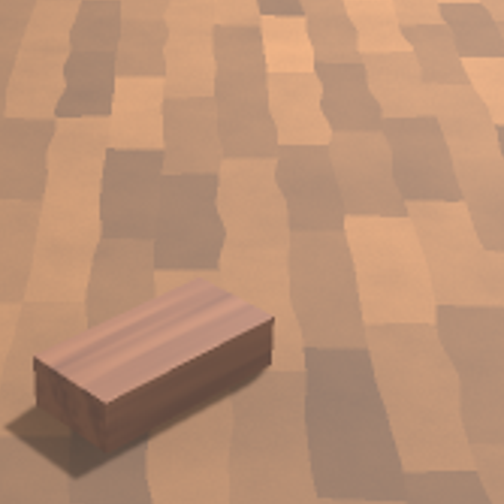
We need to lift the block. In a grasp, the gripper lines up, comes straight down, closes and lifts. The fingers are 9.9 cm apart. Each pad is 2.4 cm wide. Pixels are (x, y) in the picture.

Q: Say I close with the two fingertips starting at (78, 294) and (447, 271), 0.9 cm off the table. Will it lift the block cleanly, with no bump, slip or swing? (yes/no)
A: no
